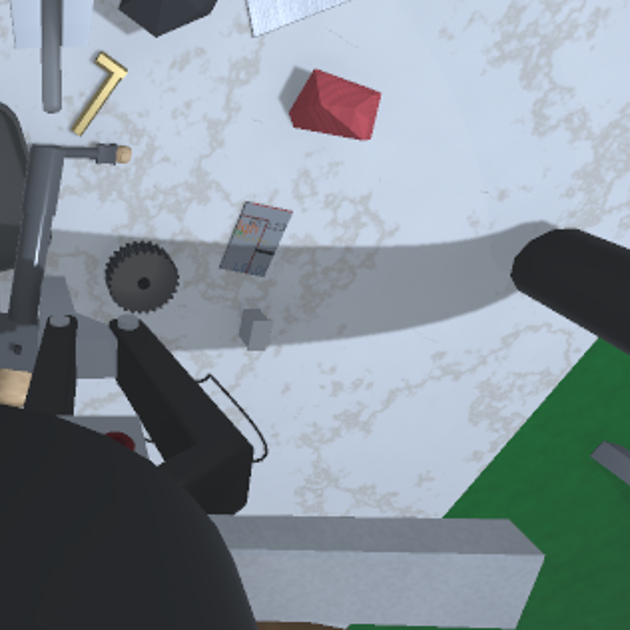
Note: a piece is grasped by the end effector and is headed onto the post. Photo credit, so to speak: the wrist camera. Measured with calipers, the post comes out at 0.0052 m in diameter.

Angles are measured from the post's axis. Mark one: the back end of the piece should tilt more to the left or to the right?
right
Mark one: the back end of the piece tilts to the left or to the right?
left
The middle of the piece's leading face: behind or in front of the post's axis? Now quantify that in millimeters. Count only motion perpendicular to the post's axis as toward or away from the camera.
Unclear from this view: probably between 3 mm in front and 9 mm behind. A closer look or another angle would help.
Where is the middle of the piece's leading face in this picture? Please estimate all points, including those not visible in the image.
(47, 148)
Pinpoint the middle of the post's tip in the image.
(52, 112)
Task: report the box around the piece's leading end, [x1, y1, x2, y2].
[30, 145, 65, 151]
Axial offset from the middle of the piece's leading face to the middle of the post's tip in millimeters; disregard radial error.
9 mm
